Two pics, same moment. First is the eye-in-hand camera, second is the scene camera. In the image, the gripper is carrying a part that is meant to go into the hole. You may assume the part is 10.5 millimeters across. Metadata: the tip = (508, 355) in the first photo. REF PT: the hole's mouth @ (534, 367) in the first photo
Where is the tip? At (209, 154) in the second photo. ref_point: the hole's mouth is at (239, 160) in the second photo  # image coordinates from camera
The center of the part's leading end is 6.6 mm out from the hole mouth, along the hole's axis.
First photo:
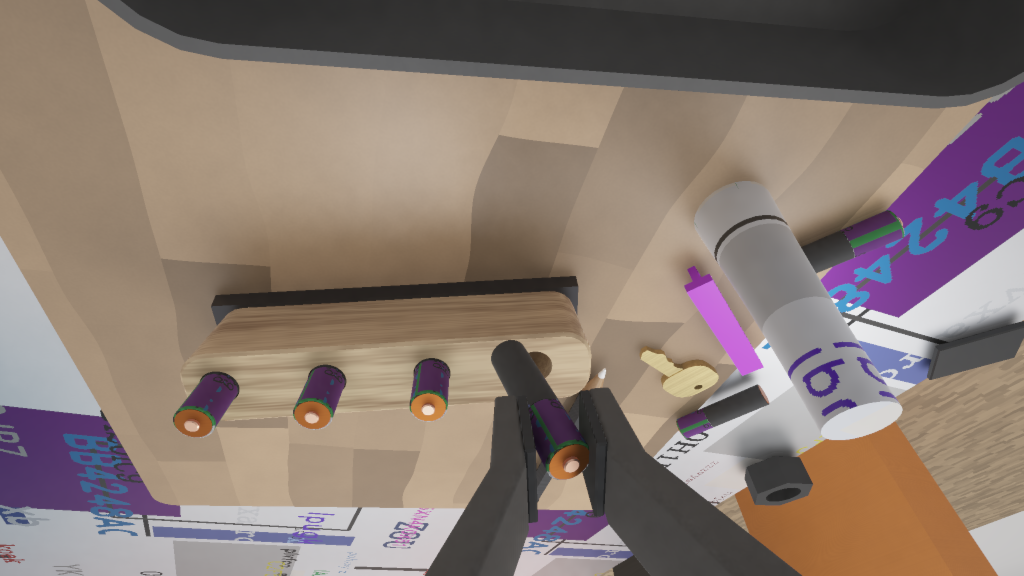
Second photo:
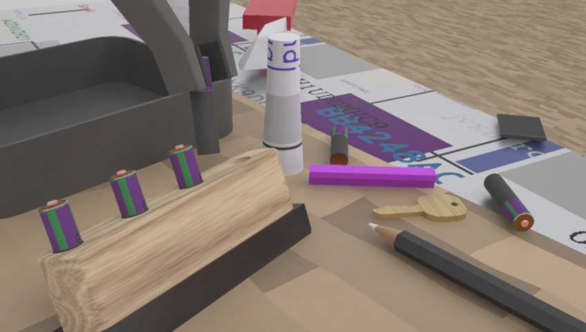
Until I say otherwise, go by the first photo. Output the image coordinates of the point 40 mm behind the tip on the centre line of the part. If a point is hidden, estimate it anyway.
(562, 449)
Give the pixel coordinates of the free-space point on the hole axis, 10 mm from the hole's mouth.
(538, 386)
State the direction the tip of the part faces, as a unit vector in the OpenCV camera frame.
[-0.31, -0.41, 0.86]
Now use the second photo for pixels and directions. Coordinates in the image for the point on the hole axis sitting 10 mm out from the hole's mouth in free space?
(232, 139)
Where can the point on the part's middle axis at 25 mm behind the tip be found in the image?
(202, 99)
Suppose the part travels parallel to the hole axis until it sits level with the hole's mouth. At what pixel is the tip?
(213, 167)
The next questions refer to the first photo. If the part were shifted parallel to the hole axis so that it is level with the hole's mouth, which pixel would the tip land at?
(506, 343)
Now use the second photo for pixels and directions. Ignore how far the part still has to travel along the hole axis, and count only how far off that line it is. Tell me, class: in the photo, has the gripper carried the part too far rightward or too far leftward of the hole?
It has carried it too far leftward.
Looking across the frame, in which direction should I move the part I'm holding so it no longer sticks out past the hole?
To the right.
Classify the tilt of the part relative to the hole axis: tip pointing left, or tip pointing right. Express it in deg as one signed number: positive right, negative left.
-10
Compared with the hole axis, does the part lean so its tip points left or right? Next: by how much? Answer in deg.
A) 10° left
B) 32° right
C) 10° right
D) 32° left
A
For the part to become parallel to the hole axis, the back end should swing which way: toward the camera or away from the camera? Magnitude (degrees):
toward, 9°
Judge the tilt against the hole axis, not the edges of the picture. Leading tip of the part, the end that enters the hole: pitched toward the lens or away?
Toward the lens
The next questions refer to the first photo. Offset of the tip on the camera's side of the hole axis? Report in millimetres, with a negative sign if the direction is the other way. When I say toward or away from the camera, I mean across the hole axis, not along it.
10.2
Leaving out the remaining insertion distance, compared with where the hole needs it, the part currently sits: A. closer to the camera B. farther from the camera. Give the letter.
A
